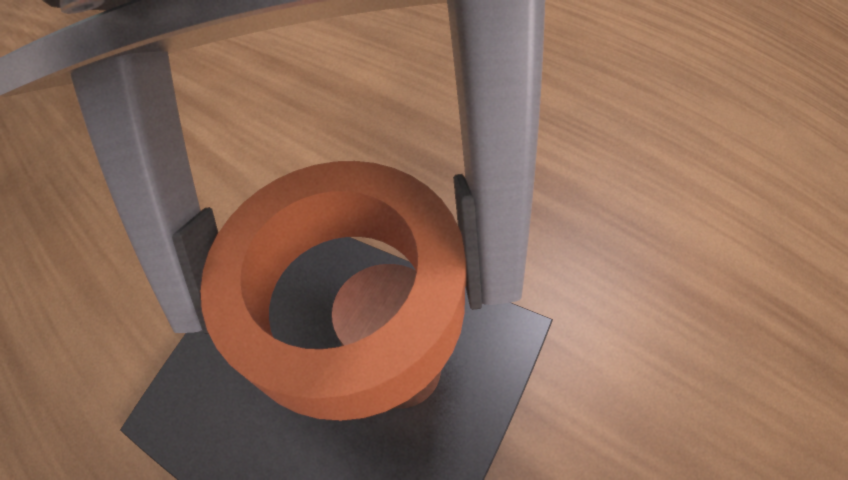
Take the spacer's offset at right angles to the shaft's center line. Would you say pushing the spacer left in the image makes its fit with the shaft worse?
Yes

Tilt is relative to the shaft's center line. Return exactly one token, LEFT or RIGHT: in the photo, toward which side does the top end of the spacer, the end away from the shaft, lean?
LEFT

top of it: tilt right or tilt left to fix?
right
